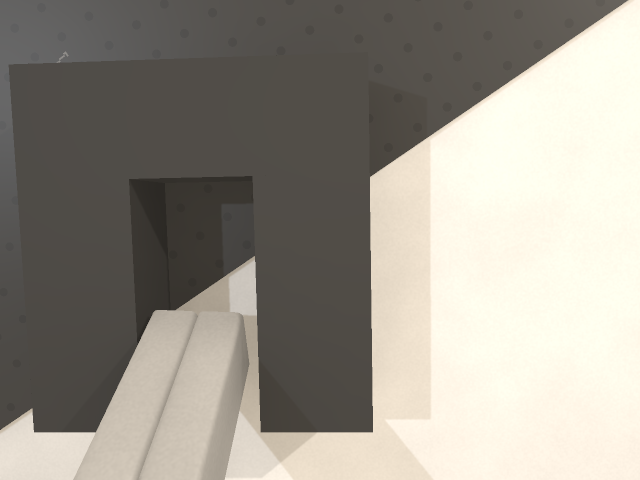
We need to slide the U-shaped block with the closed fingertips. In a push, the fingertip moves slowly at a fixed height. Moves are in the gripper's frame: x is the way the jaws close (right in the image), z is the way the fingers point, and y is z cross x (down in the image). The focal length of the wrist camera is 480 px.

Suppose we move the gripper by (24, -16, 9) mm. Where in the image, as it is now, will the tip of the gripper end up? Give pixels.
(296, 269)

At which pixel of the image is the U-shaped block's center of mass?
(206, 229)

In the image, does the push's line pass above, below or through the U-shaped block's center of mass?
Below it

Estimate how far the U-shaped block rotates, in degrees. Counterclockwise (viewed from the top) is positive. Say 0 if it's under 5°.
19

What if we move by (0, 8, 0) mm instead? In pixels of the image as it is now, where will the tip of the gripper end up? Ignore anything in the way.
(207, 358)

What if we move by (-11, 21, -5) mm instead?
(170, 404)
